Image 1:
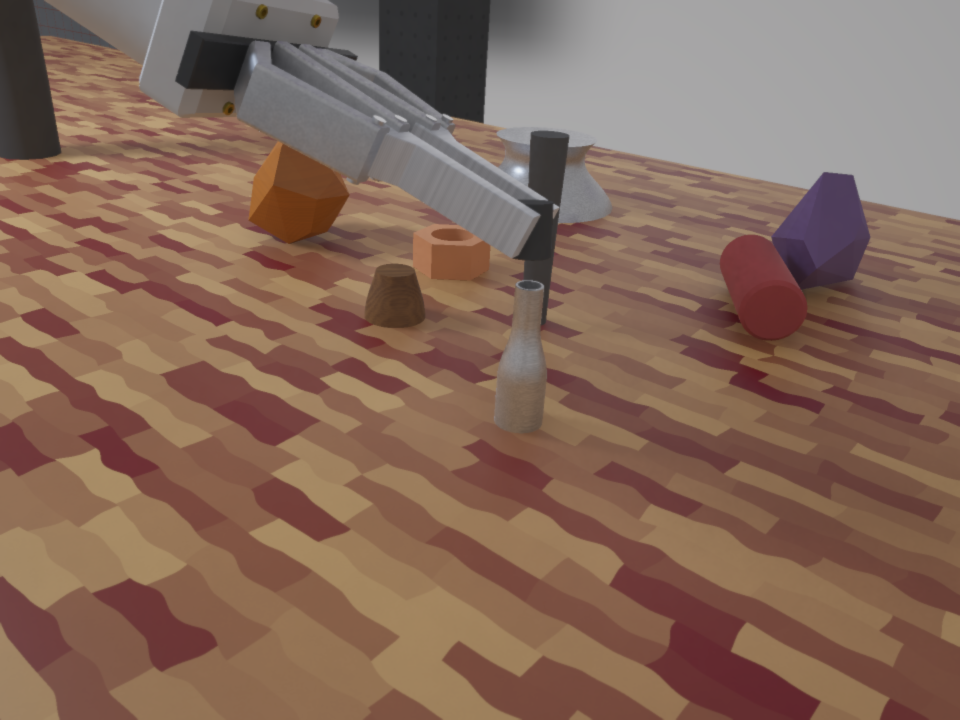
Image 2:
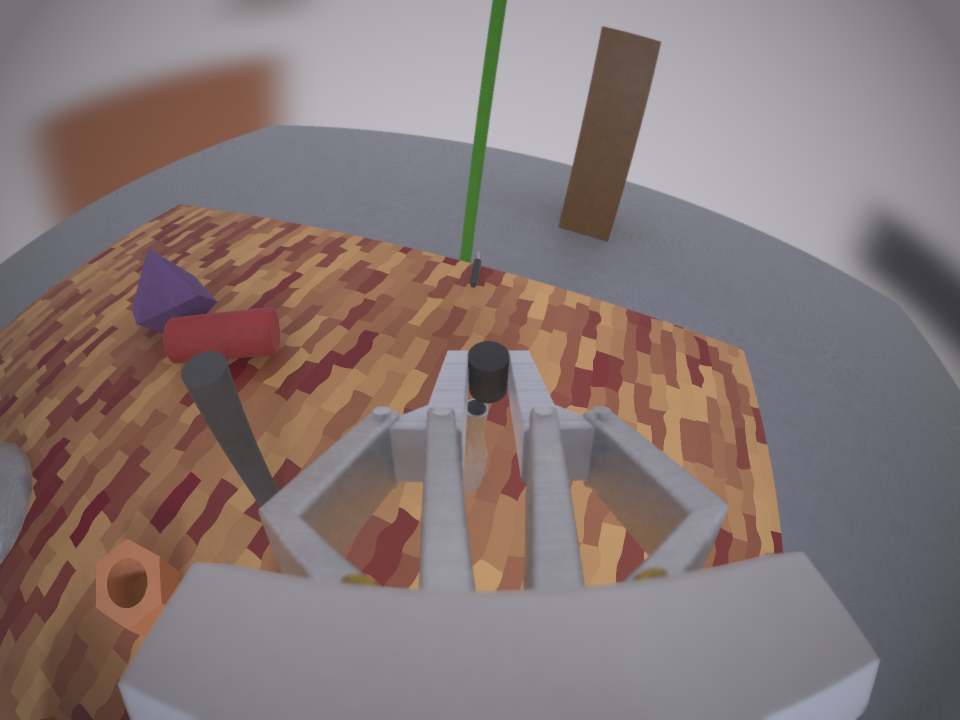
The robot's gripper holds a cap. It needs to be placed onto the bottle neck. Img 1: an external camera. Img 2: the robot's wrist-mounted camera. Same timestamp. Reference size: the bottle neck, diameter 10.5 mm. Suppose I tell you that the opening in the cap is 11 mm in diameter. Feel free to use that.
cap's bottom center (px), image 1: (529,256)
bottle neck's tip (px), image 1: (529,285)
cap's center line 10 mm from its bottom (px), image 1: (530,228)
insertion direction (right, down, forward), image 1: [-0.05, 0.90, 0.44]
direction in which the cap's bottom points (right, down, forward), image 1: [-0.01, 0.95, 0.30]
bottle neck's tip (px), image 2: (476,407)
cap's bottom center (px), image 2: (487,388)
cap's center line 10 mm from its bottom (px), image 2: (488,372)
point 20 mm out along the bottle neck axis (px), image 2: (482,373)
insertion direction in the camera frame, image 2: [-0.12, 0.73, 0.67]
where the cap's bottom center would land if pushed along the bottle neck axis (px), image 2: (484,407)
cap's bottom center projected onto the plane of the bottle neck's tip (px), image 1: (527,288)
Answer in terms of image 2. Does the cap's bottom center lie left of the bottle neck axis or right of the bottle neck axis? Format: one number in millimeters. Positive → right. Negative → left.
3.2
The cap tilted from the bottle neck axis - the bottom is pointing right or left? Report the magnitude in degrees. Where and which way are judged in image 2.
6 deg right
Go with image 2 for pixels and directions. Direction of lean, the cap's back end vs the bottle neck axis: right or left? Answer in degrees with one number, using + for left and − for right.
6
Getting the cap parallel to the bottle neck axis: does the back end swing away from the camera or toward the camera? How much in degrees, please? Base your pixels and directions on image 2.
6 deg away
